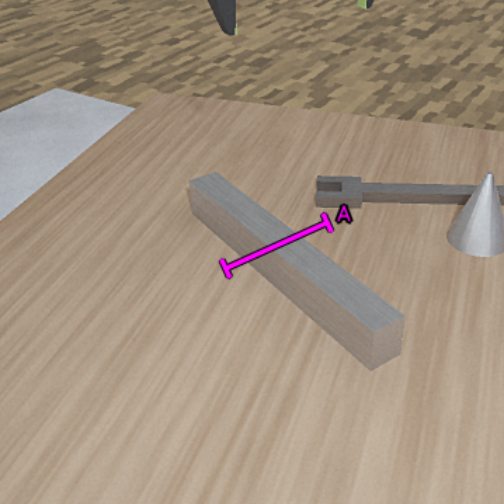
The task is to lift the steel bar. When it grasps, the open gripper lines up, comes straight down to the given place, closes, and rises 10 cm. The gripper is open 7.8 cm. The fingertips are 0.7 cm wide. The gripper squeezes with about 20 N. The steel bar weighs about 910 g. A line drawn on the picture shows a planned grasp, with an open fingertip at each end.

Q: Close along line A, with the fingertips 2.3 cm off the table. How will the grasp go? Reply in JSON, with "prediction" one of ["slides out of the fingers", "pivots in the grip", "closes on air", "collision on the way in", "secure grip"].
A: {"prediction": "secure grip"}
